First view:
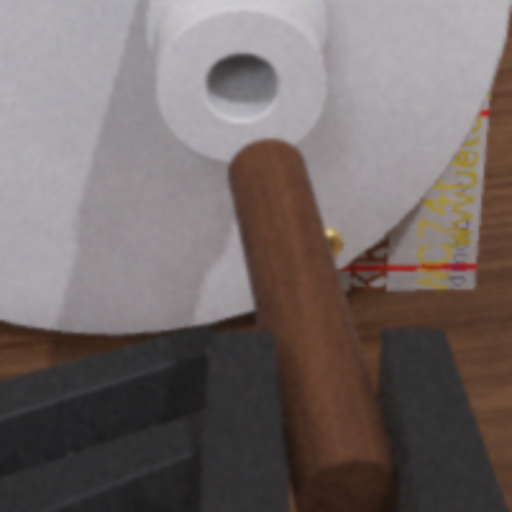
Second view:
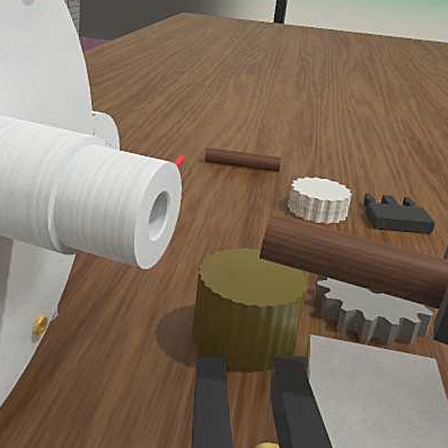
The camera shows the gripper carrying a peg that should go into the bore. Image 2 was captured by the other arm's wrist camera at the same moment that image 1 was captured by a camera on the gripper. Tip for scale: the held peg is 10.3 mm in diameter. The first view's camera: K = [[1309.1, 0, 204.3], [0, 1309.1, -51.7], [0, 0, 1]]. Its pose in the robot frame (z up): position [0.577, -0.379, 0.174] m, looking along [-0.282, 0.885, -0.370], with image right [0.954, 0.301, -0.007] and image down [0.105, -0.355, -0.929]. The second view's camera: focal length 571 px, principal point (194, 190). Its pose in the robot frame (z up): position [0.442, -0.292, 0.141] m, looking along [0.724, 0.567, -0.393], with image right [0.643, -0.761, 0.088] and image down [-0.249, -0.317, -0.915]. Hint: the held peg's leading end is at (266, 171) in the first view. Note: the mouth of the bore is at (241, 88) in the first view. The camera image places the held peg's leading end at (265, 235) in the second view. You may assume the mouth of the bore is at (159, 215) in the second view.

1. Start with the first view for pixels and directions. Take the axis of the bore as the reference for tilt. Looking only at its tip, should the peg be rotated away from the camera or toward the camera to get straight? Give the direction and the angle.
Away from the camera, 4°

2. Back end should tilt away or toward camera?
toward

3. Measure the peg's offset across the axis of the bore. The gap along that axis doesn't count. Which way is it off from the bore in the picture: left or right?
Right

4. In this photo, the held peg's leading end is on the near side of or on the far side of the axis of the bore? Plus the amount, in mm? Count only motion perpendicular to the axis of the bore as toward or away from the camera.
0.5 mm to the near side

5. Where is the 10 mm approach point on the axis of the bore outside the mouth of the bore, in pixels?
(244, 121)

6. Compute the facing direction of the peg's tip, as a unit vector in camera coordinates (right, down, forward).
[-0.10, -0.43, 0.90]

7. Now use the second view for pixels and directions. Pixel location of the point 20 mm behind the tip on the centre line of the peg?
(358, 261)

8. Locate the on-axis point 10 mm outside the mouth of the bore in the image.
(200, 226)

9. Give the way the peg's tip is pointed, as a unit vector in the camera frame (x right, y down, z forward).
[-0.95, -0.25, 0.20]

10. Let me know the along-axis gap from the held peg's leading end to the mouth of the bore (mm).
24.5

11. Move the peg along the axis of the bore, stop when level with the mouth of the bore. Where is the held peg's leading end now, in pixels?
(163, 209)

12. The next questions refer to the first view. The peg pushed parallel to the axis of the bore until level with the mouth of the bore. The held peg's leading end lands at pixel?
(256, 83)
